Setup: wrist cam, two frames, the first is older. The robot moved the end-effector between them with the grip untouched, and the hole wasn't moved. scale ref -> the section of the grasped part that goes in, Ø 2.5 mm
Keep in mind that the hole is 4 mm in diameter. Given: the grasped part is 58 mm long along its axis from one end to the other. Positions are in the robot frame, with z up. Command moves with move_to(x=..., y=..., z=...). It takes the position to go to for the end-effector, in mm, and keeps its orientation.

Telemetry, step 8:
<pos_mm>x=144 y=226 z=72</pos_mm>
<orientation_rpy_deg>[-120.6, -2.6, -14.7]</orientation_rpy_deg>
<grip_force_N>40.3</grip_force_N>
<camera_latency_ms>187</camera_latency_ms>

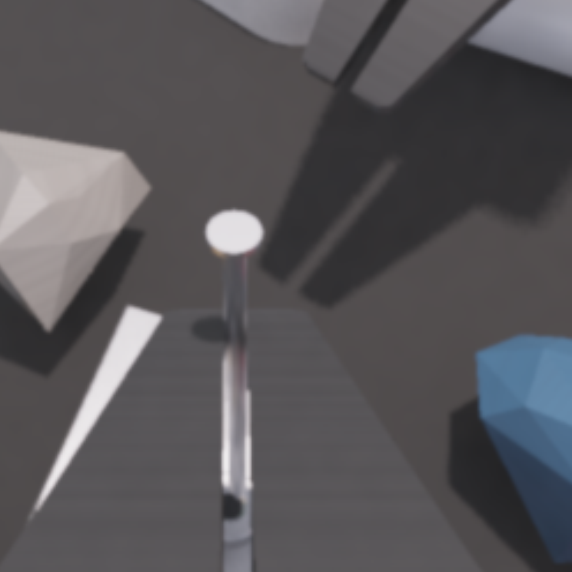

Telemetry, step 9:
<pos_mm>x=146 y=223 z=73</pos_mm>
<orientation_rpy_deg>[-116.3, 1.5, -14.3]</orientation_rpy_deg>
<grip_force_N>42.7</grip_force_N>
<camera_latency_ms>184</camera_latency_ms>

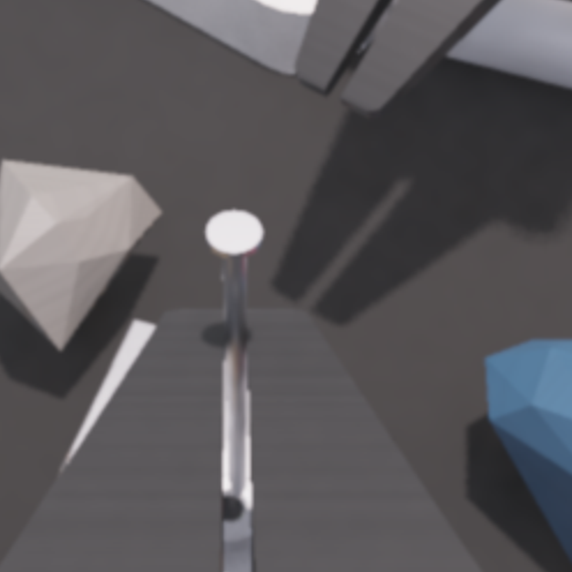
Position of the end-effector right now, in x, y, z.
x=146 y=223 z=73

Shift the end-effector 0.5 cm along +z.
move_to(x=146, y=223, z=78)

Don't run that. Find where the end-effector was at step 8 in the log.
x=144 y=226 z=72

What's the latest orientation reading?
[-116.3, 1.5, -14.3]
